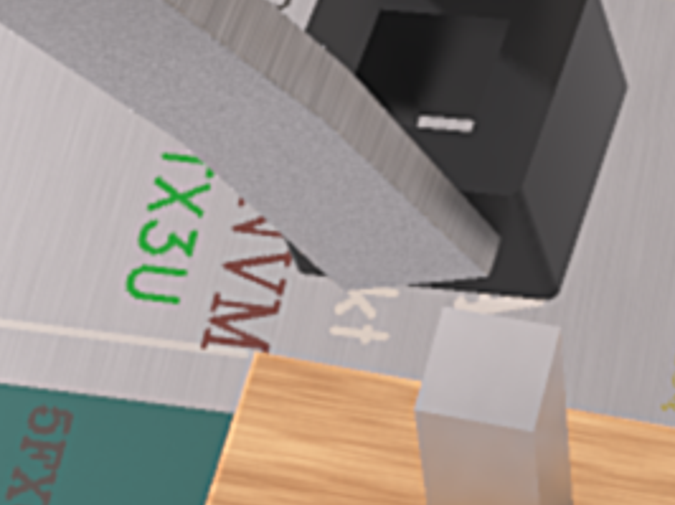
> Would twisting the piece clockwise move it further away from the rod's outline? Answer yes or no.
Yes

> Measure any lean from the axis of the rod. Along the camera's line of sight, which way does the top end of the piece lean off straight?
Away from the camera

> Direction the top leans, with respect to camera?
Away from the camera.

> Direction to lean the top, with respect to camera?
Toward the camera.

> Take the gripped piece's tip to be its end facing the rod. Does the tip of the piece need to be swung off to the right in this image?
No.

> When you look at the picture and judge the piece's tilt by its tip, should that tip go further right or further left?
The tip should go further left.

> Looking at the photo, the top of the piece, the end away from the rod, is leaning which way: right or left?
left

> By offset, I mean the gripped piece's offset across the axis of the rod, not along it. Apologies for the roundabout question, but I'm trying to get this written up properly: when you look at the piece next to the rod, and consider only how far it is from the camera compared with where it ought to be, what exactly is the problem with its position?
It's too close to the camera
